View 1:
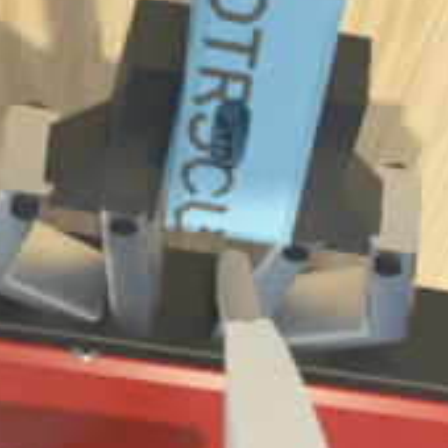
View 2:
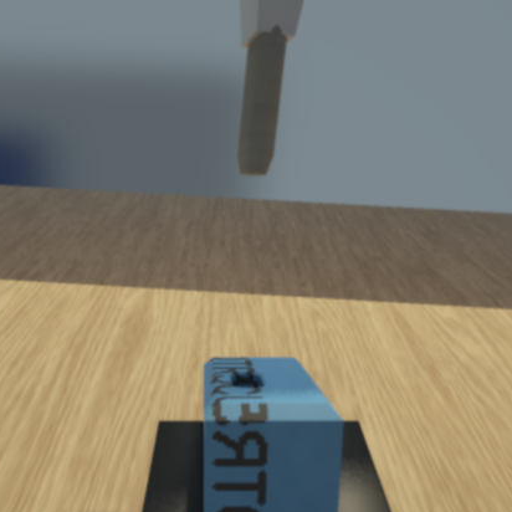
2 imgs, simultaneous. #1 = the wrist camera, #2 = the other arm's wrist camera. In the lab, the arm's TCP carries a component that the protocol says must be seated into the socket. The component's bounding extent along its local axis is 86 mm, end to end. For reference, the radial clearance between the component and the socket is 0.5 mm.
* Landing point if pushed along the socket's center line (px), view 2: [248, 385]
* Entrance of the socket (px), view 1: [229, 136]
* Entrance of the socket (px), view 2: [247, 379]
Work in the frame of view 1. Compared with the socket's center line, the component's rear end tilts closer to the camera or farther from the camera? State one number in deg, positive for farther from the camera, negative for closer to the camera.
4
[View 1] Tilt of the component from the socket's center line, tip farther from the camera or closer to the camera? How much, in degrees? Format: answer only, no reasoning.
Closer, 4°
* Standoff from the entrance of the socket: 28.3 mm
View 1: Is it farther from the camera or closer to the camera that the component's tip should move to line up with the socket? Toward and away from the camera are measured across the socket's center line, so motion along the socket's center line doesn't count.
Closer
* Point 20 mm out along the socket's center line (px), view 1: [234, 208]
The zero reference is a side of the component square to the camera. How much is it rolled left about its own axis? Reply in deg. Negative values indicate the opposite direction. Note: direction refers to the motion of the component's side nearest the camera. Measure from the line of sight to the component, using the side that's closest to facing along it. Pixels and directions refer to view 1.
-11
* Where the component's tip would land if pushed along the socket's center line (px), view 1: [224, 164]
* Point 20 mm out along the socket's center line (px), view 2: [249, 239]
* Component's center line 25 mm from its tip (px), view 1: [258, 408]
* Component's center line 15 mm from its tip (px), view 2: [266, 45]
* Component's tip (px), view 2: [252, 174]
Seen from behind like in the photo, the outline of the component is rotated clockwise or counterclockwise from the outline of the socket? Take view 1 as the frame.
counterclockwise
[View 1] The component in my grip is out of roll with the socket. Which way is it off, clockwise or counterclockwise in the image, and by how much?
Counterclockwise, by 10°.
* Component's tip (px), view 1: [231, 272]
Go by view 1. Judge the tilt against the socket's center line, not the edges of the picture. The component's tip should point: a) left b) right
b
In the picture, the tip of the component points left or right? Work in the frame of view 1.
left
